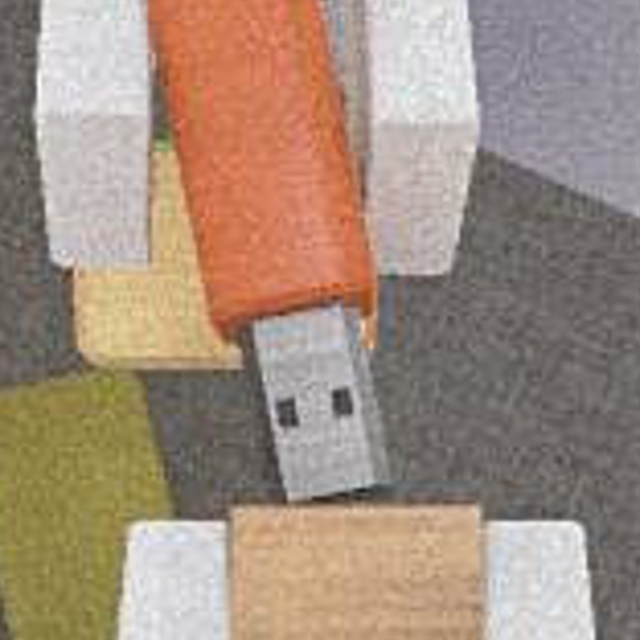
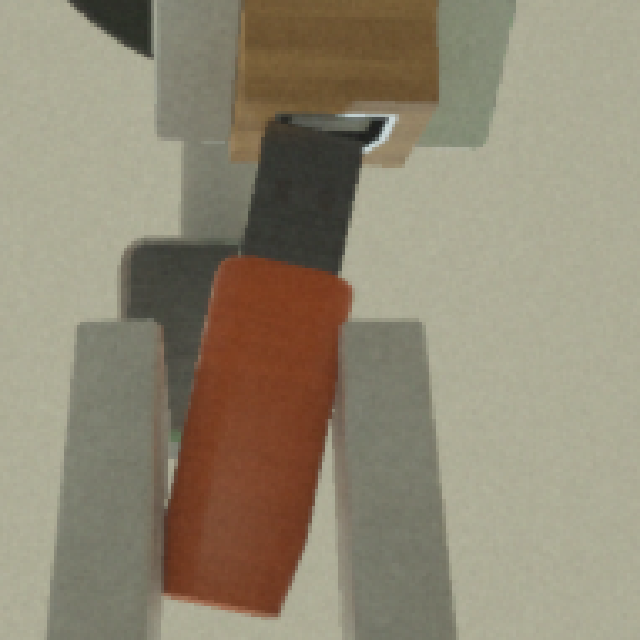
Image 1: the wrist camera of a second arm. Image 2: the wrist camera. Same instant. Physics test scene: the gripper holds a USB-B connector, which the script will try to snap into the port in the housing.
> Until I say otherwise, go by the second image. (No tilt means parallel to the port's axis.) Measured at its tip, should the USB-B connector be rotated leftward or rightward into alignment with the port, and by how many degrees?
Leftward, 11°
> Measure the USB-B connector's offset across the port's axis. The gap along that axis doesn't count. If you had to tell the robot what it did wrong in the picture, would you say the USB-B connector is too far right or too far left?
I'd say it's too far left.
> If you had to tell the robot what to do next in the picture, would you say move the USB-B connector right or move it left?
I'd say move it right.
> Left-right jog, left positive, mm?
-1.5 mm
